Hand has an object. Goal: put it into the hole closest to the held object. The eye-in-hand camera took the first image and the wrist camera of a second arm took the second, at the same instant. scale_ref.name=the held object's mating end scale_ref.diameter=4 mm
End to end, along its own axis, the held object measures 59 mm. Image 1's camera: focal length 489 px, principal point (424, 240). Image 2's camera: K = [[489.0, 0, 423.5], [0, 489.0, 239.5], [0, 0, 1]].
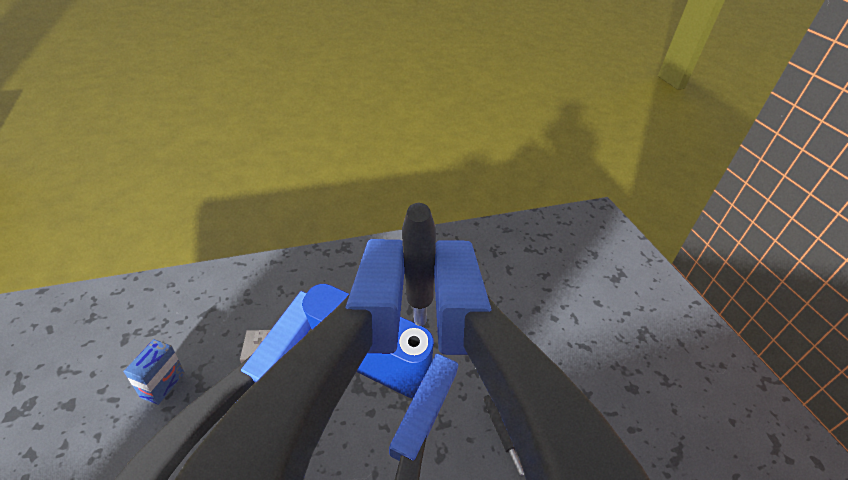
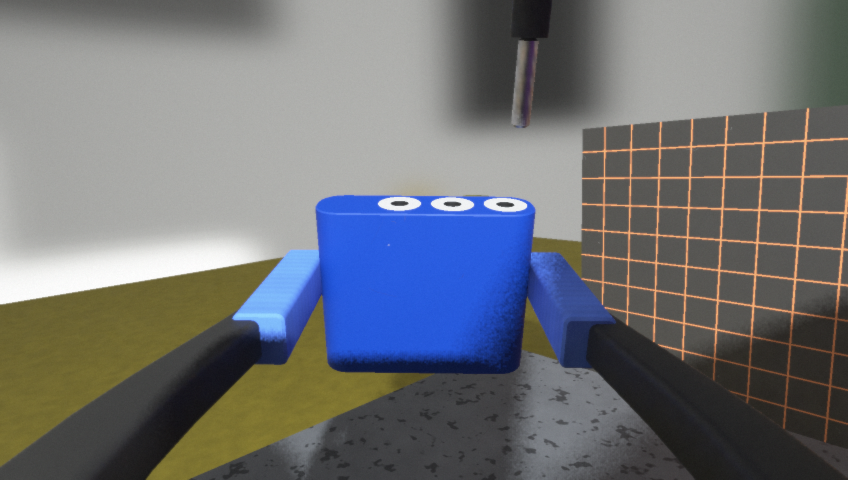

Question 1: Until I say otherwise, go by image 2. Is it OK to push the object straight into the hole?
No. Tilt the object's tail end 2° to the far side, pivoting on its leading end. Shift the object 1.9 mm left and 1.0 mm to the near side. Then guide it straight in.
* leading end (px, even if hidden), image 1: (420, 320)
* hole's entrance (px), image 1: (413, 341)
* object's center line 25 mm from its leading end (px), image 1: (419, 285)
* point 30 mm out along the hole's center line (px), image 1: (413, 301)
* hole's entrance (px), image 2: (505, 204)
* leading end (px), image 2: (520, 126)
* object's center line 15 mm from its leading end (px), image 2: (527, 53)
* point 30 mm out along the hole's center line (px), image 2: (515, 66)
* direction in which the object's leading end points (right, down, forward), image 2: [-0.02, 0.91, 0.42]
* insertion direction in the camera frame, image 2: [-0.01, 0.93, 0.38]
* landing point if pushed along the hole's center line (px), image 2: (513, 203)
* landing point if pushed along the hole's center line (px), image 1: (420, 342)
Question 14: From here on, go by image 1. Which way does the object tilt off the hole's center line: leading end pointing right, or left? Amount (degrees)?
right, 1°
